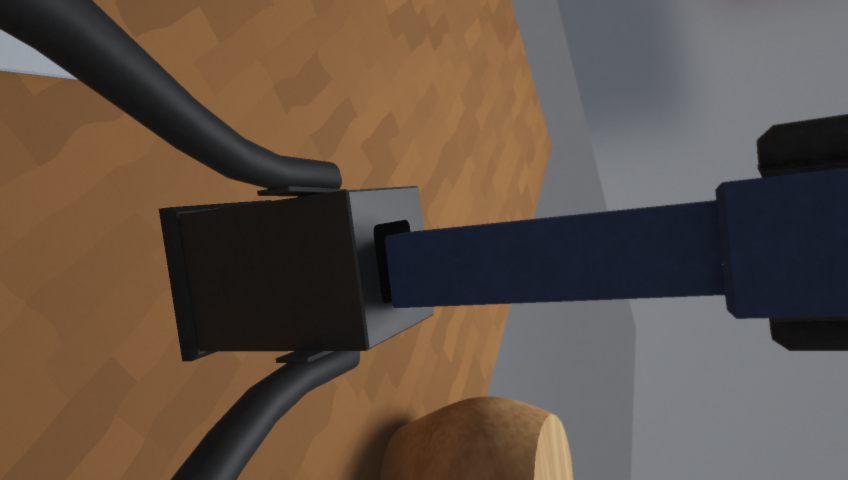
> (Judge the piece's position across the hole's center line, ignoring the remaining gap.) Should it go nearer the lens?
Yes
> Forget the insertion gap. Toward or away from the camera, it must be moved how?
Toward the camera
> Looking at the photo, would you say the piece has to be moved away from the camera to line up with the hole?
No
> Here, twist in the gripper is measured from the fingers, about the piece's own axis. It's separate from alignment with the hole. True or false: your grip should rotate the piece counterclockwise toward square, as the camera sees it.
True
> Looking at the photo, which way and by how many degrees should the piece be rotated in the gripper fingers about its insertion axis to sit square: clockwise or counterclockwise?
counterclockwise, 12°
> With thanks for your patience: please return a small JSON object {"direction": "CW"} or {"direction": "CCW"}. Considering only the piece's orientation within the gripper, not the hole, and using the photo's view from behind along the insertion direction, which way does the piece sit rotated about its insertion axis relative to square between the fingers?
{"direction": "CW"}
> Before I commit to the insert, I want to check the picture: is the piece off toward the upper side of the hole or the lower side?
It's off toward the lower side in the picture.
